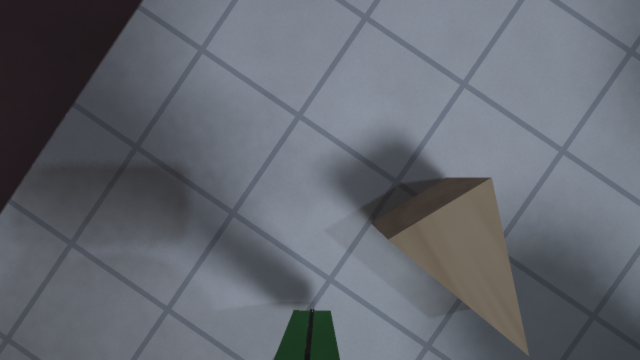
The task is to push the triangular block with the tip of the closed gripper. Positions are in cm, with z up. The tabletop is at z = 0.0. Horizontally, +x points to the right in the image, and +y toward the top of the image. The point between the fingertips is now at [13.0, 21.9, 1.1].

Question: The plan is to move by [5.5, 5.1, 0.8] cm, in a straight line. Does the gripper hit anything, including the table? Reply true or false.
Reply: true

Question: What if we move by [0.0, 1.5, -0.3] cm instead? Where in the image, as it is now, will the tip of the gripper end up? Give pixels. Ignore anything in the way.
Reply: [312, 279]
